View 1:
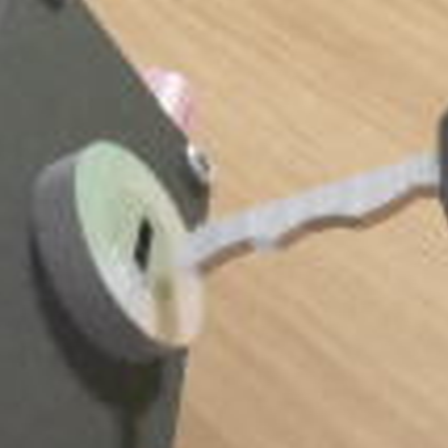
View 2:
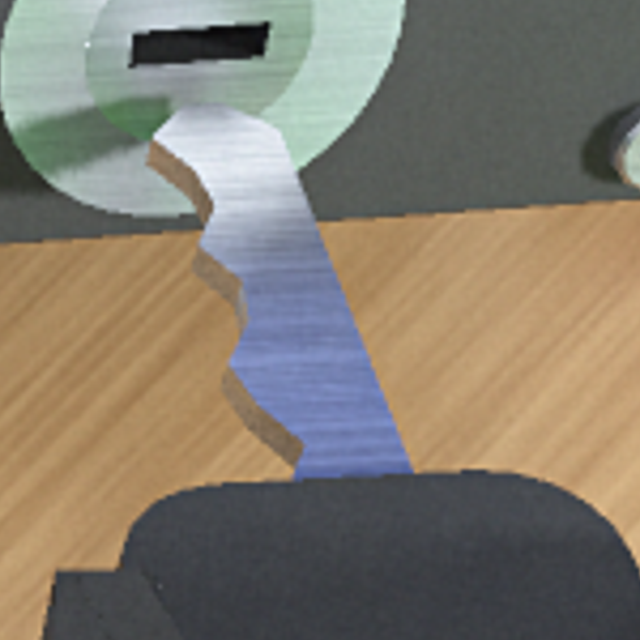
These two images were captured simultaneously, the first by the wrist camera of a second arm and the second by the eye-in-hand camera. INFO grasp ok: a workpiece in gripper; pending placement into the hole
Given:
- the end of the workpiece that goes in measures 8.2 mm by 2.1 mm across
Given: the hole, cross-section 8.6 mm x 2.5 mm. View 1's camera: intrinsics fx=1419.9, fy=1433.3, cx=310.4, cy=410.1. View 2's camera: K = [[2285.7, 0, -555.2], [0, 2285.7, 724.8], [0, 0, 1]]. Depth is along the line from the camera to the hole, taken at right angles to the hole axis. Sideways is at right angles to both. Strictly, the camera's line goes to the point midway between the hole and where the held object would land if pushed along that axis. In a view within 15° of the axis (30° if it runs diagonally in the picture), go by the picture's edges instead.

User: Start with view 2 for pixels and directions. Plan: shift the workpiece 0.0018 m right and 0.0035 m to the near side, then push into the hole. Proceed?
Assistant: Not yet. Tilt the workpiece's back end 3.2° right and 8.1° to the near side, pivoting on its tip. Turn it 2.1° counterclockwise, as seen from its back end. Then make that move, and push it straight in.
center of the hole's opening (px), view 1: (143, 243)
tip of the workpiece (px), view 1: (177, 259)
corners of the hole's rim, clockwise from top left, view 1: (141, 213), (153, 228), (145, 274), (132, 260)
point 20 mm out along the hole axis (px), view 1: (290, 175)
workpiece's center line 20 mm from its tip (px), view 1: (336, 210)
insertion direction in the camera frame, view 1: [-0.86, 0.33, 0.38]
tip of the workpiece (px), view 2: (199, 116)
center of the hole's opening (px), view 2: (199, 44)
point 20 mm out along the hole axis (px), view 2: (282, 216)
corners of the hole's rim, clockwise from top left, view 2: (133, 31), (271, 21), (264, 57), (128, 67)
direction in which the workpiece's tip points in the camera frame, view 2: [-0.04, -0.80, 0.60]
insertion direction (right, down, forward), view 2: [-0.01, -0.71, 0.71]
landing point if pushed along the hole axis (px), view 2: (191, 99)
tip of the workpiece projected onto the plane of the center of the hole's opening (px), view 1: (162, 266)
